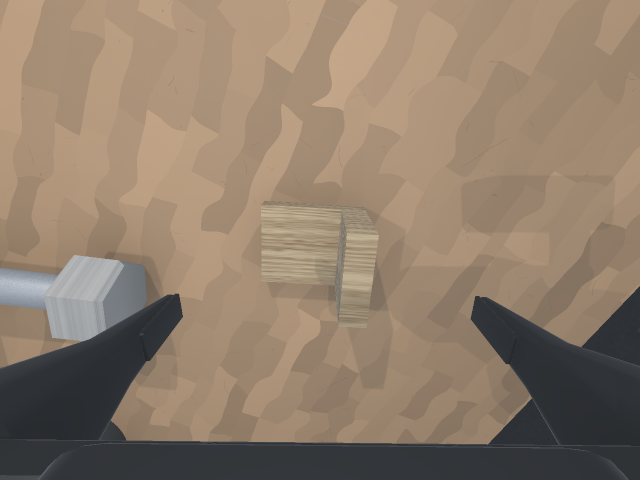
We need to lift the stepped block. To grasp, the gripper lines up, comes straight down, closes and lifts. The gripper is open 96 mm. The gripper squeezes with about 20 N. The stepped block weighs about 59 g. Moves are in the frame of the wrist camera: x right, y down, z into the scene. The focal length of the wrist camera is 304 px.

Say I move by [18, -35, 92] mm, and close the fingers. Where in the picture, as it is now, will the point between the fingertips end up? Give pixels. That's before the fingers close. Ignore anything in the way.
[351, 219]

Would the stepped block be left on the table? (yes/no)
no

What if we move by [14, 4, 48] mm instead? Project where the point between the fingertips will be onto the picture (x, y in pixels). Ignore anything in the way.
[354, 292]

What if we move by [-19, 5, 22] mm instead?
[278, 306]
